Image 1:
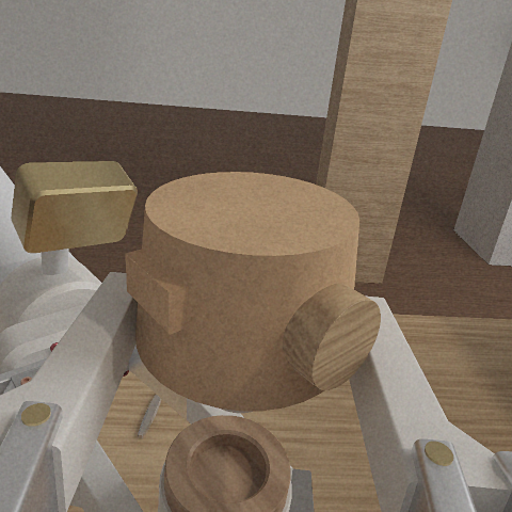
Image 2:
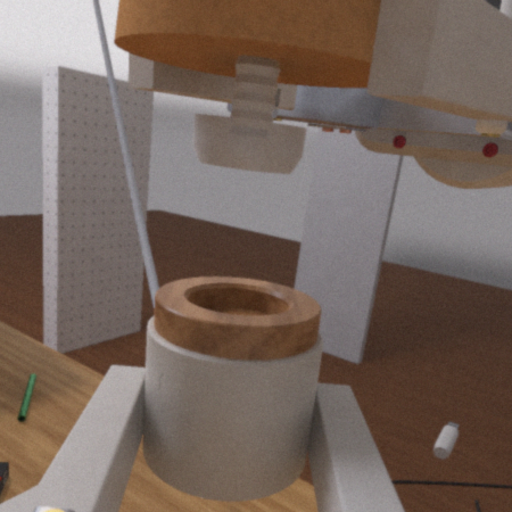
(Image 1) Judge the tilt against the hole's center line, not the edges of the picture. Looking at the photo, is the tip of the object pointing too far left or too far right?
It's pointing too far right.
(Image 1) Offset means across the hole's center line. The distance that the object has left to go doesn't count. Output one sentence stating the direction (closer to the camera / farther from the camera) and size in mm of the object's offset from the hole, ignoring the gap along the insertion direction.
The object is 1.9 mm farther from the camera.
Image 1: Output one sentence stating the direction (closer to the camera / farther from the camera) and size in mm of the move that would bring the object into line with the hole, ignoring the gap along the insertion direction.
Move it 1.9 mm closer to the camera.
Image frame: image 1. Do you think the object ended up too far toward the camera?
No
